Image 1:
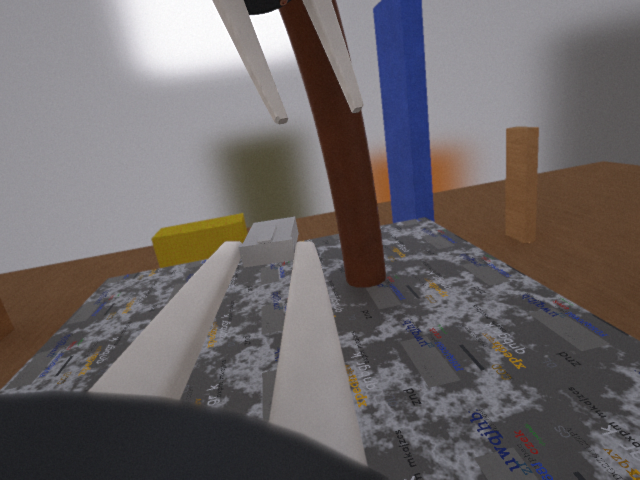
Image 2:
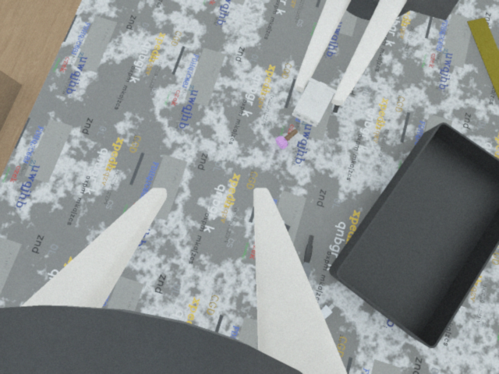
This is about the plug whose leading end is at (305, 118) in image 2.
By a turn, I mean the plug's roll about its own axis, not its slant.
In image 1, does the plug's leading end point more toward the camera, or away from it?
Away
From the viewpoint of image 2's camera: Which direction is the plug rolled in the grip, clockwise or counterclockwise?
Clockwise
